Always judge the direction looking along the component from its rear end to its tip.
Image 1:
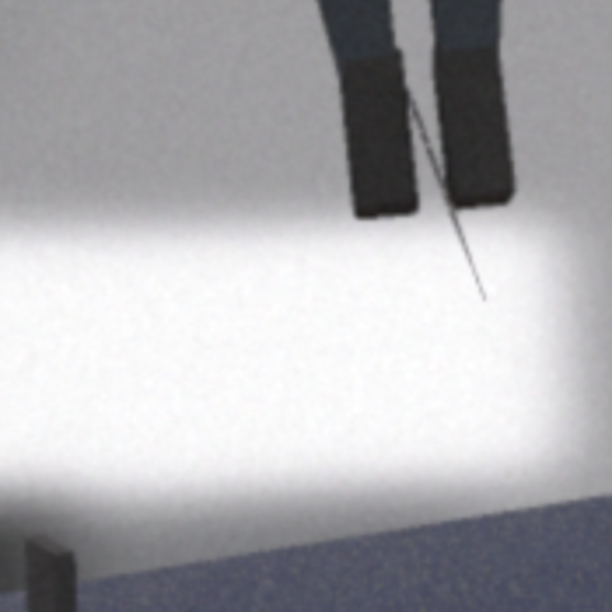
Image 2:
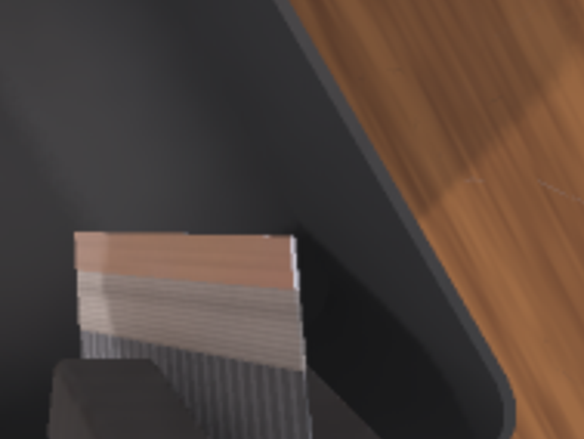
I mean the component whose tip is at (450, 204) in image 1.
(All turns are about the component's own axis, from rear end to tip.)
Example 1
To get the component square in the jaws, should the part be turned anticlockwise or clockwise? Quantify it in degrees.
anticlockwise, 14.7°
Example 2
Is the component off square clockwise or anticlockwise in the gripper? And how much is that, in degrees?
clockwise, 14.7°
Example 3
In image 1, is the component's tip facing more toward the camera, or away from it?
toward
